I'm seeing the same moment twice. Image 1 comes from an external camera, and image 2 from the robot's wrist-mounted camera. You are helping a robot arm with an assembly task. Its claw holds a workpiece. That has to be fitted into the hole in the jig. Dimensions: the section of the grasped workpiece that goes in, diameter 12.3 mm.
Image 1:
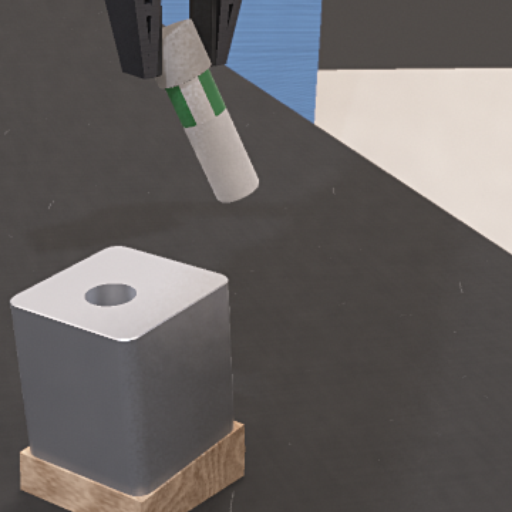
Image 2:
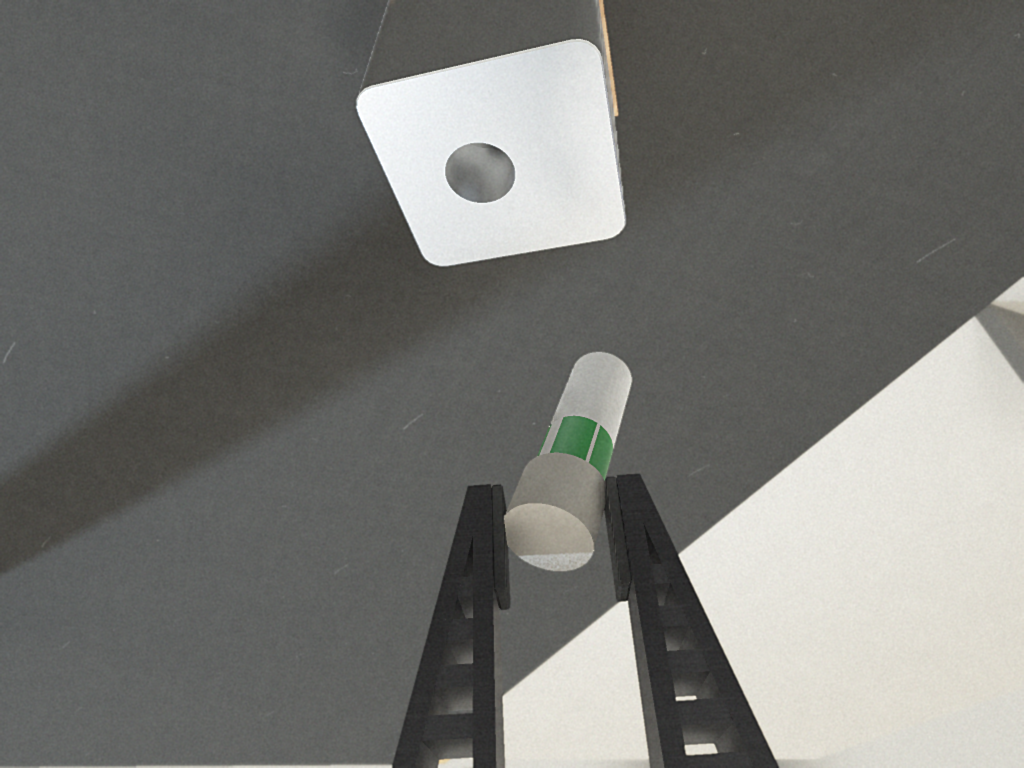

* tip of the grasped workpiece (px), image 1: (239, 192)
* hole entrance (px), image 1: (110, 294)
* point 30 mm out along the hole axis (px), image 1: (101, 194)
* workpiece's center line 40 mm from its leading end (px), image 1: (175, 55)
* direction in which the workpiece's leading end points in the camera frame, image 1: [0.38, 0.82, 0.42]
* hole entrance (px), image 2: (480, 174)
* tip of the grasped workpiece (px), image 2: (602, 374)
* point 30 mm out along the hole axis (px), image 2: (470, 274)
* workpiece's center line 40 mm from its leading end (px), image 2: (556, 509)
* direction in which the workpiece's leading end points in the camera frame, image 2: [0.29, -0.56, 0.78]
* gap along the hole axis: 31 mm
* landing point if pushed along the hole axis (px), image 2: (596, 272)
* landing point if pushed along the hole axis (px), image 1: (243, 296)

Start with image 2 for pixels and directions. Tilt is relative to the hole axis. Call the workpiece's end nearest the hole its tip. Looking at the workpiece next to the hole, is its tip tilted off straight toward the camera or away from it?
Its tip is tilted off away from the camera.

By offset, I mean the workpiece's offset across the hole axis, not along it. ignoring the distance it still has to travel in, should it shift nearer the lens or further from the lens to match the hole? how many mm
nearer the lens, 27 mm

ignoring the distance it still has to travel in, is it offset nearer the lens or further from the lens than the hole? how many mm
further from the lens, 27 mm

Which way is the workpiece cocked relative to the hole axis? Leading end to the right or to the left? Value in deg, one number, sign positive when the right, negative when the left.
15

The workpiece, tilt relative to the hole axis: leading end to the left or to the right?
right

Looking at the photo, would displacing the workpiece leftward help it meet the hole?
Yes

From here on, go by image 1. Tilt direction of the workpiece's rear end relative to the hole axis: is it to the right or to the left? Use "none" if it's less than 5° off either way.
left

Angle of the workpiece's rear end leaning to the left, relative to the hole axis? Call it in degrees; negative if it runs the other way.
22
